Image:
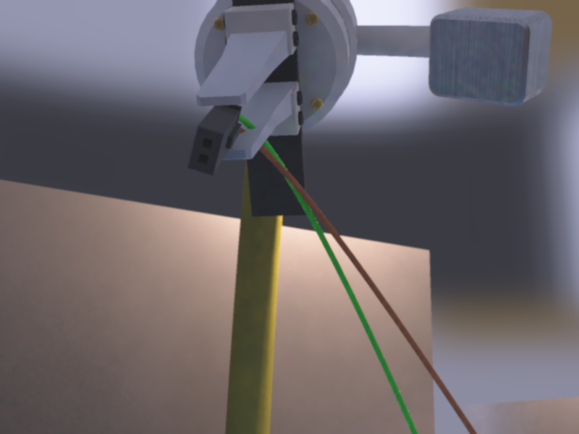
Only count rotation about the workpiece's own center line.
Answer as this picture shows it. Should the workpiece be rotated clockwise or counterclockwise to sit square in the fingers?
counterclockwise
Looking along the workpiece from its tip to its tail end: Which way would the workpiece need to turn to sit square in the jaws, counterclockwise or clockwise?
counterclockwise
